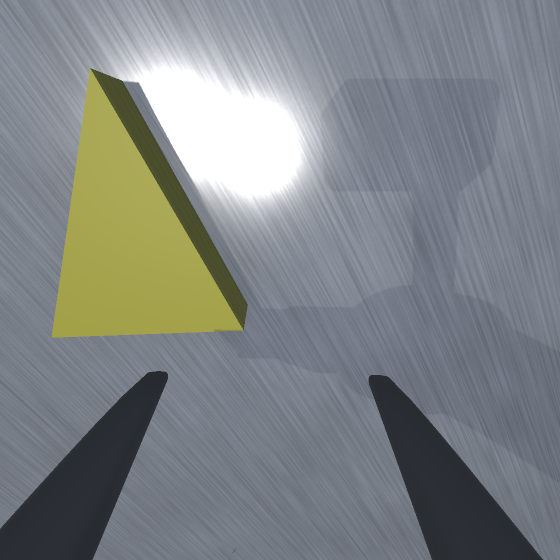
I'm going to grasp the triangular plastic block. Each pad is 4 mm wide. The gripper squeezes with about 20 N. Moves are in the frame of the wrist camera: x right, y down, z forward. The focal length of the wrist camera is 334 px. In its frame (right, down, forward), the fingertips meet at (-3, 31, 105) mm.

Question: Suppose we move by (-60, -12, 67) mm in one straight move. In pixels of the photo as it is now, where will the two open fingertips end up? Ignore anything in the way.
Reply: (94, 315) and (218, 318)

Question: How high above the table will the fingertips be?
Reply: -22 mm

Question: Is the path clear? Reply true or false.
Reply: false
